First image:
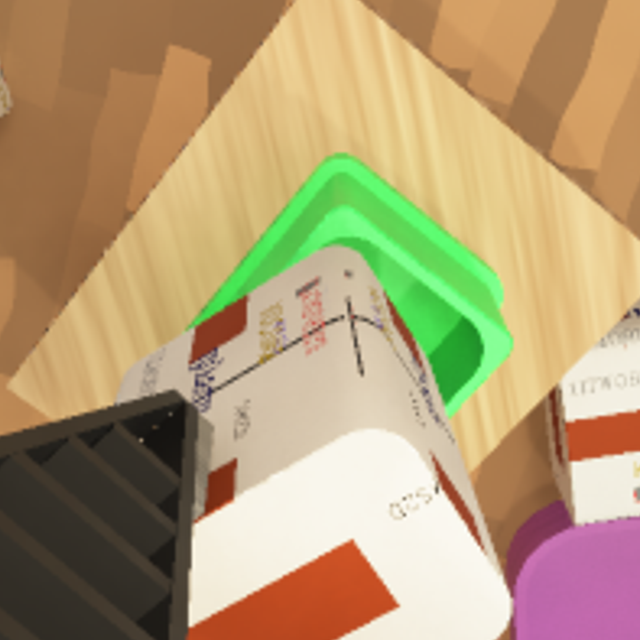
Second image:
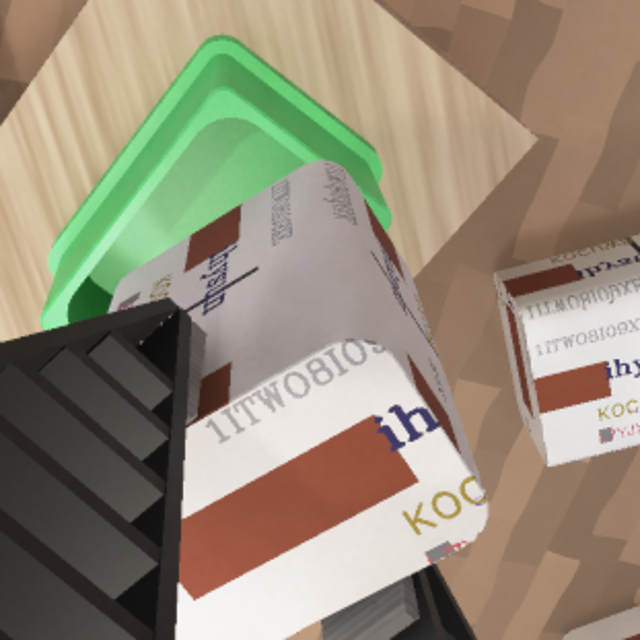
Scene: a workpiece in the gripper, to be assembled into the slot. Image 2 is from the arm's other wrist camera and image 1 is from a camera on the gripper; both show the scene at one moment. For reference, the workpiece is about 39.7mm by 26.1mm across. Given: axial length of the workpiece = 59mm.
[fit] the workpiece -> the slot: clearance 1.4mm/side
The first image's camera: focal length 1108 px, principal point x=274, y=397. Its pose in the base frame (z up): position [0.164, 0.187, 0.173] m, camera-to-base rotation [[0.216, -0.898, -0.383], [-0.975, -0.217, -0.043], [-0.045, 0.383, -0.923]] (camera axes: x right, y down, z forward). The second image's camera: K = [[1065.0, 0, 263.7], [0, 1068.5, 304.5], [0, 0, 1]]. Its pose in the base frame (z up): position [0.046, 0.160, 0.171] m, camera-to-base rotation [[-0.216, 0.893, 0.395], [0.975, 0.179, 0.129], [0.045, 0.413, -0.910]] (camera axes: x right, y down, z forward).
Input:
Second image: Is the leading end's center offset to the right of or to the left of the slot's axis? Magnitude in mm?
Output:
Right, 7 mm

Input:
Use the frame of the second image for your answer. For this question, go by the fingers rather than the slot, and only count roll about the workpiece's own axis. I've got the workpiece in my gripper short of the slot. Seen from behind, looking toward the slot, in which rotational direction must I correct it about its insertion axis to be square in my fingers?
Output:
Counter-clockwise

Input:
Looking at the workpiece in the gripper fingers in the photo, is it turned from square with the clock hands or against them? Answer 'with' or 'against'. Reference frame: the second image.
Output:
with

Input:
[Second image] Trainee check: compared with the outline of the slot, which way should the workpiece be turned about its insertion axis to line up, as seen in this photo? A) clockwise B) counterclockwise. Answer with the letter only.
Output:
B

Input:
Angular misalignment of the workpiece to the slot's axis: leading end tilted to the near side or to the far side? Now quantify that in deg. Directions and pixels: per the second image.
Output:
Far side, 1°

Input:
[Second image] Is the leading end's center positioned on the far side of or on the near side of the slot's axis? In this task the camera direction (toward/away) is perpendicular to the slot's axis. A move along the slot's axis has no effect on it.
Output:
Far side

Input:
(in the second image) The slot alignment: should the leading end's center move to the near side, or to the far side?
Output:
Near side
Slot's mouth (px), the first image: x=326, y=394
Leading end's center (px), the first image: x=275, y=381
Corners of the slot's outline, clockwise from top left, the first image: x=342, y=218, x=502, y=345, x=311, y=549, x=158, y=440
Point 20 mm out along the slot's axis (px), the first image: x=325, y=453
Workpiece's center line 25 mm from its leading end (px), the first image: x=275, y=460
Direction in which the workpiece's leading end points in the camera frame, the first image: [0.00, -0.40, 0.92]
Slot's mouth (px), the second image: x=213, y=272
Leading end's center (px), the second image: x=263, y=291
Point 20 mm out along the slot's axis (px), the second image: x=213, y=331
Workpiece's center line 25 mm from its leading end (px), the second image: x=262, y=367
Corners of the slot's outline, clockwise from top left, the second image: x=223, y=99, x=381, y=219, x=205, y=423, x=50, y=323
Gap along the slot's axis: 2 mm
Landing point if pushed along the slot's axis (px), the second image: x=262, y=286
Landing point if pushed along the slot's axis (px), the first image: x=275, y=377

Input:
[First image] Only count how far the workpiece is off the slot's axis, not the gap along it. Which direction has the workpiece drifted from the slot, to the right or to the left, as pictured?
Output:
It has drifted to the left.

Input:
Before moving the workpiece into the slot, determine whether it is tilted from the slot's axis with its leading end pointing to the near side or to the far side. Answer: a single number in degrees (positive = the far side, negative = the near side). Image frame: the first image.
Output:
-1
